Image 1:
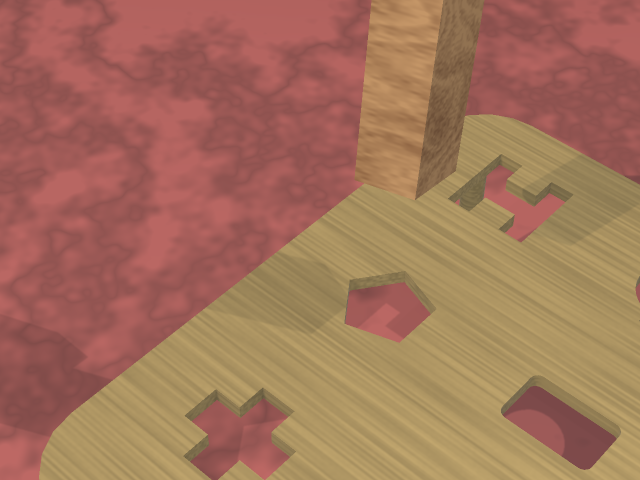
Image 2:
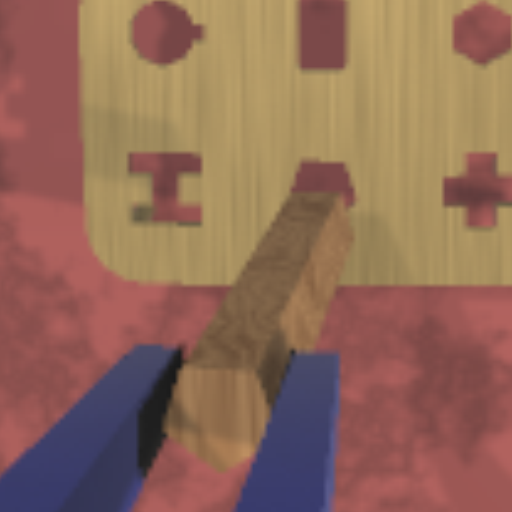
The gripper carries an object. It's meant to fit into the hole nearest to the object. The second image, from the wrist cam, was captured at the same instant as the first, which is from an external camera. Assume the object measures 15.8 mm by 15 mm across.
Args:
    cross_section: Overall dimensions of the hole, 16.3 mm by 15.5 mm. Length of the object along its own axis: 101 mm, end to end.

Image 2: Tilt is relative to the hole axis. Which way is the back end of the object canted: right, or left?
It's canted left.
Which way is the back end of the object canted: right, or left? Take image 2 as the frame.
It's canted left.
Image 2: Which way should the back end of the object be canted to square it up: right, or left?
It should be canted right.
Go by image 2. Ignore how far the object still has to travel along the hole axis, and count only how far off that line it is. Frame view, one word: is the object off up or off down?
up
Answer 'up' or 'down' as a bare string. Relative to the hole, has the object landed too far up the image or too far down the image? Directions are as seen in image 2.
up
